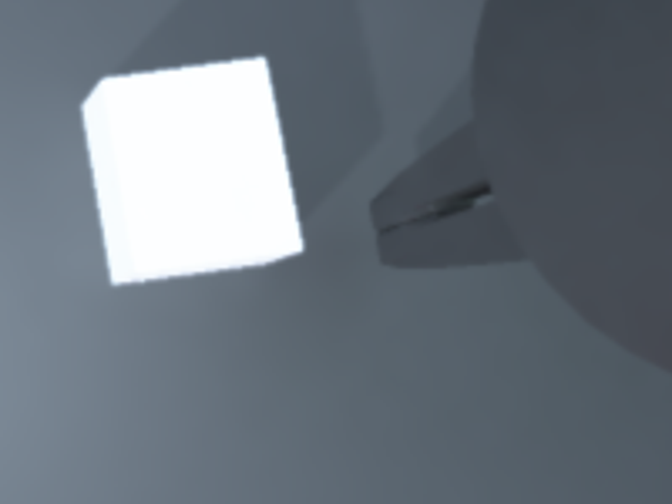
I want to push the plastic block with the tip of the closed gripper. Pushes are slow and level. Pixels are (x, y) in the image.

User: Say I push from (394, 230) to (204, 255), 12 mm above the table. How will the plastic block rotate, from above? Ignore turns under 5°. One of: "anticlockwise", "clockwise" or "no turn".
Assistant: clockwise
